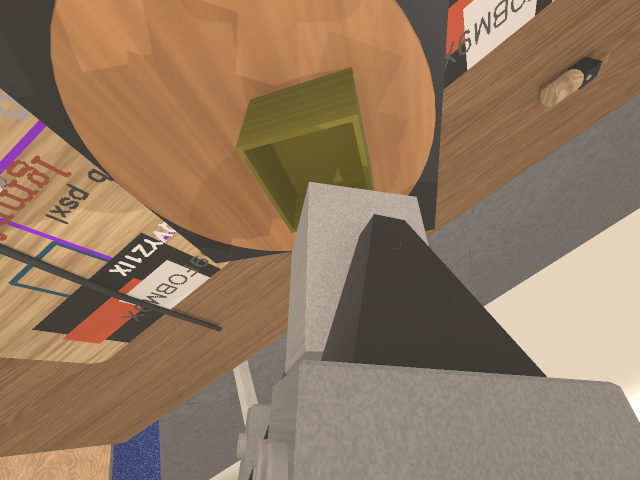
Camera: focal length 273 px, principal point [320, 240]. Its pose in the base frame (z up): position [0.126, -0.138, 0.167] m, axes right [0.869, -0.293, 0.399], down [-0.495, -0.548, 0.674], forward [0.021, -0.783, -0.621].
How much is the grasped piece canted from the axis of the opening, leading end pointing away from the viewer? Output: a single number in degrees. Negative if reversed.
-3
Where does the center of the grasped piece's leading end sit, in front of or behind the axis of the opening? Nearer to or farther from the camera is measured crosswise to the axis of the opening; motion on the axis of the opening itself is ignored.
behind
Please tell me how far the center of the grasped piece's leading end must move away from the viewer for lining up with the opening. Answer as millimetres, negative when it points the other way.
-6.1
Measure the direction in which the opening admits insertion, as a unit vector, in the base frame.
[0.43, 0.00, -0.90]
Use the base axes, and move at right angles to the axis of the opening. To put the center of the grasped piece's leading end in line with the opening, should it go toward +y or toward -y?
+y
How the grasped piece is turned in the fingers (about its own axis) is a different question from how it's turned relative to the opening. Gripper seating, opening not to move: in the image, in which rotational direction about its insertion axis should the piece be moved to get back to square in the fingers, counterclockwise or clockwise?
Clockwise
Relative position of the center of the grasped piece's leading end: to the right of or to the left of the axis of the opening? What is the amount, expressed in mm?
right, 8.3 mm
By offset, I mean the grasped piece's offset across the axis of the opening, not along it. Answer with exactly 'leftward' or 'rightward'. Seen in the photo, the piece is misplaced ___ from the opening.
rightward
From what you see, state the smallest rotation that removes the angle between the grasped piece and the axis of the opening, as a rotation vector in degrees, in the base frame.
[-3, 0, -1]
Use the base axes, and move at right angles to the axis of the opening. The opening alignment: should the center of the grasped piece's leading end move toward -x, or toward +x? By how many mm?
-x, 5.8 mm
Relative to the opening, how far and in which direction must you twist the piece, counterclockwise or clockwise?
Twist it 29° counterclockwise.
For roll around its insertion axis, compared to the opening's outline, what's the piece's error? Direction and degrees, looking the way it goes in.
Clockwise 29°
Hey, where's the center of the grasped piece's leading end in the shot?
[345, 228]
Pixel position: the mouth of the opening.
[316, 187]
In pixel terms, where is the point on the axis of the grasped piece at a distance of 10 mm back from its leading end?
[346, 258]
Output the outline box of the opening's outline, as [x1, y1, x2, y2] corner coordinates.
[243, 121, 373, 229]
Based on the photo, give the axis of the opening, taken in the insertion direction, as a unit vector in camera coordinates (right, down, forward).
[0.01, -0.82, 0.57]
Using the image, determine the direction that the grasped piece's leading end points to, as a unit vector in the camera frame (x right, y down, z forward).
[0.00, -0.85, 0.52]
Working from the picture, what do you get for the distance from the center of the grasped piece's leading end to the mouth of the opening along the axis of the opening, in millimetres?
10.9 mm
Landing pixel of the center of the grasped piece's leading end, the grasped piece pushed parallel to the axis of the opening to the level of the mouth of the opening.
[343, 200]
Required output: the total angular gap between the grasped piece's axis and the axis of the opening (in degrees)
3°
